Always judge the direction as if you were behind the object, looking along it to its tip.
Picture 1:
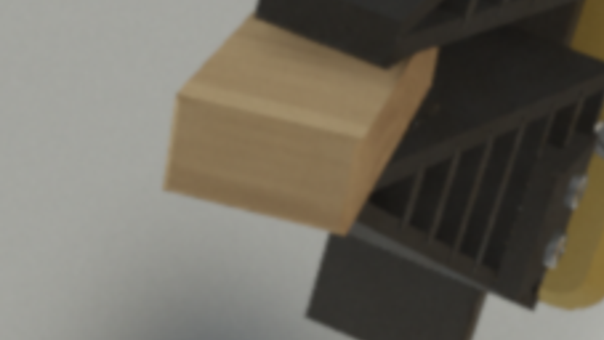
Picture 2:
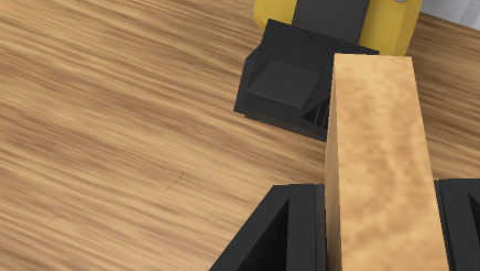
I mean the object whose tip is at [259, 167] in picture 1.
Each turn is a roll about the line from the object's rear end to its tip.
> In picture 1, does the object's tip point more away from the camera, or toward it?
Toward

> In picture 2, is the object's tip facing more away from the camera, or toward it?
Away

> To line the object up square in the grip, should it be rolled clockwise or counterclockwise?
Counterclockwise
